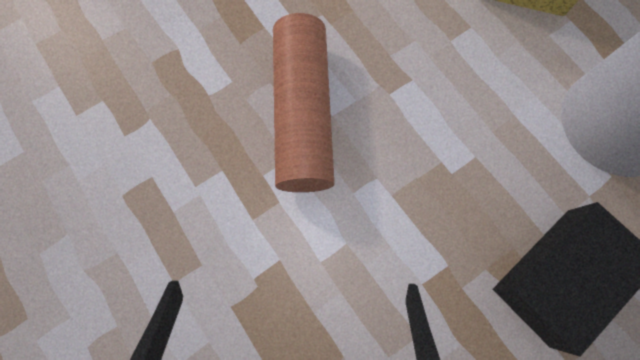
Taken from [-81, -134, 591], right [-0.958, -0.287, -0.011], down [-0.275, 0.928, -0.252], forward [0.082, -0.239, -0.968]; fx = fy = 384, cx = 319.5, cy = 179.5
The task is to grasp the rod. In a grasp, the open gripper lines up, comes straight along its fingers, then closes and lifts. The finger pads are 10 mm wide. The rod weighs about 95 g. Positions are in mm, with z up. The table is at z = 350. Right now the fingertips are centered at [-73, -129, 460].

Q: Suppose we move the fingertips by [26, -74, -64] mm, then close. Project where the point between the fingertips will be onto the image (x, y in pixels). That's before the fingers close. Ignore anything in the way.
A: [298, 136]

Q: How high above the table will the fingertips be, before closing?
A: 46 mm

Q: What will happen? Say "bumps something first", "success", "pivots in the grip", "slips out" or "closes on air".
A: closes on air

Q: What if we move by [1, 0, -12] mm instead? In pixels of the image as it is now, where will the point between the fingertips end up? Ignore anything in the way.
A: [293, 288]

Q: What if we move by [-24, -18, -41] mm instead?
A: [366, 262]

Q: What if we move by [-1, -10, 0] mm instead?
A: [305, 262]

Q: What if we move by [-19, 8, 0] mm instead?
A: [342, 333]
